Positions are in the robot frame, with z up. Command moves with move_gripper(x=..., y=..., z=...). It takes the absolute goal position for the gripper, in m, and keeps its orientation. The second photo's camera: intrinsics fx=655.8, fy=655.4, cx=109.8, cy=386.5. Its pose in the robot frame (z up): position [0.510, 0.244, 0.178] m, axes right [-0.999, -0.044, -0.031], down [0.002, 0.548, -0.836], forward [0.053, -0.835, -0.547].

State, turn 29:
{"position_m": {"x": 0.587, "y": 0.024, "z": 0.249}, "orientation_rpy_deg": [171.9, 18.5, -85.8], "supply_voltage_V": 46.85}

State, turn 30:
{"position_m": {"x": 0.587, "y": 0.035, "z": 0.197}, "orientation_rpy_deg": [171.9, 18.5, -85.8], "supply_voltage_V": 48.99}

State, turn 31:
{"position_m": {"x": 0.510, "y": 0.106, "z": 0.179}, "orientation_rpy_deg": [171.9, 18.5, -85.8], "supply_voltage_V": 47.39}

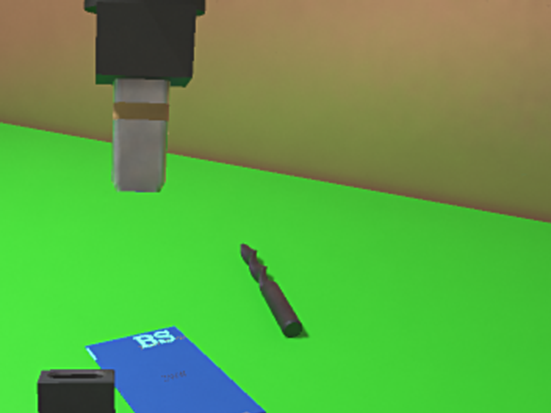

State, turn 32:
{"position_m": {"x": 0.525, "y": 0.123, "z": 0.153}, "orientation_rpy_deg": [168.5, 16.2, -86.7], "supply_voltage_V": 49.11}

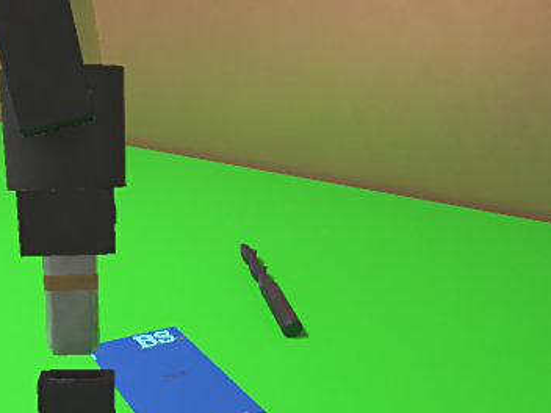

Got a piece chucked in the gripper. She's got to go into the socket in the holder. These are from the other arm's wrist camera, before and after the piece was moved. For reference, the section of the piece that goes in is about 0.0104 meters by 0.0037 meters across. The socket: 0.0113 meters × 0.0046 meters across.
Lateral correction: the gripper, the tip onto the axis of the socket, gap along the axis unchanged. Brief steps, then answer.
Now at {"x": 0.525, "y": 0.123, "z": 0.153}
Move by {"x": 0.000, "y": -0.005, "z": -0.001}
x: 0.525 + 0.000 = 0.525
y: 0.123 - 0.005 = 0.118
z: 0.153 - 0.001 = 0.152
Answer: move_gripper(x=0.525, y=0.118, z=0.152)
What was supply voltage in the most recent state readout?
49.11 V
